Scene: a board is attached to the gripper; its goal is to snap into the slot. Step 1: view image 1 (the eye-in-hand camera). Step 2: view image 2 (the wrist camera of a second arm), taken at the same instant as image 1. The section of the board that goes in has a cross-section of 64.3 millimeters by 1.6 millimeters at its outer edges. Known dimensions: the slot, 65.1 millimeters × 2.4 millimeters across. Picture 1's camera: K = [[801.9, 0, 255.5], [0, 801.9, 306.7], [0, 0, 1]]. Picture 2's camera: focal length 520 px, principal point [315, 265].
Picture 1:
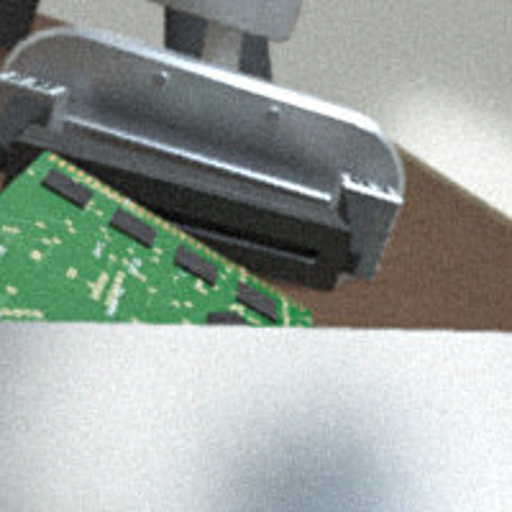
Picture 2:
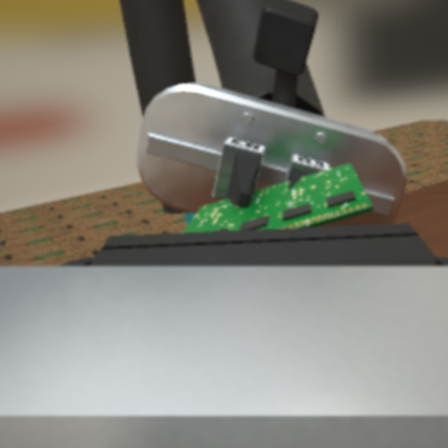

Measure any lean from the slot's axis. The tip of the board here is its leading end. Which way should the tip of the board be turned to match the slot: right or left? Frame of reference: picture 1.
Left
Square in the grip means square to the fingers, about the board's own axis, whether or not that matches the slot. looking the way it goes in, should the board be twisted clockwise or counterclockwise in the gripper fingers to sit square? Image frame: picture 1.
counterclockwise
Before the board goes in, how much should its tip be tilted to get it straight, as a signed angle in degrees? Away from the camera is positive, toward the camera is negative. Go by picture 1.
+2.2°
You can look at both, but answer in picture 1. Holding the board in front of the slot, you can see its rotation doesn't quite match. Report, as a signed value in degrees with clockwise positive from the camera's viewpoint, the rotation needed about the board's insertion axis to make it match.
-15.9 degrees
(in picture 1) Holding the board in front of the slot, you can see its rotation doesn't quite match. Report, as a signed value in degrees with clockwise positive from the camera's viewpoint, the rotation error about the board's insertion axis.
+15.9 degrees
